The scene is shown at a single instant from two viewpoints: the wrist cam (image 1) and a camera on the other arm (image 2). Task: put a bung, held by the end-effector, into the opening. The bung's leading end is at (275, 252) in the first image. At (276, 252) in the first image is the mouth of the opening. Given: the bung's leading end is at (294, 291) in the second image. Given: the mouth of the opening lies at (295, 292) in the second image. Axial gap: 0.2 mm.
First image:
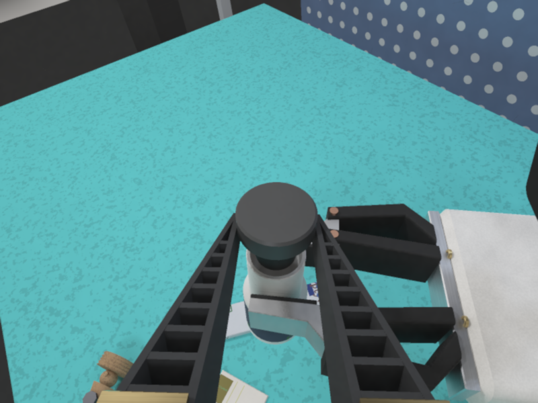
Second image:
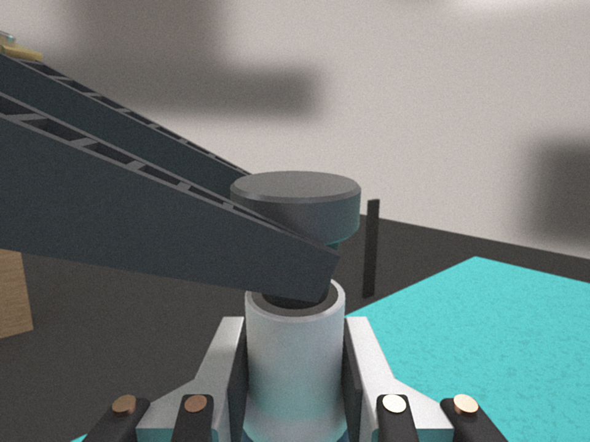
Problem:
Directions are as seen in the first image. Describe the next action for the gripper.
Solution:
It's lined up and straight, so slide it straight in.
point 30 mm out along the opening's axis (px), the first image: (277, 211)
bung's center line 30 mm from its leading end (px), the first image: (276, 210)
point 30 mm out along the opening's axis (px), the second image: (295, 184)
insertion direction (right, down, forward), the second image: [0.00, 0.95, 0.32]
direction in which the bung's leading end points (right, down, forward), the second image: [-0.01, 0.95, 0.32]
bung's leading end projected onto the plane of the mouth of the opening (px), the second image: (294, 292)
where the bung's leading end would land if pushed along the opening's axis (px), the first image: (275, 252)
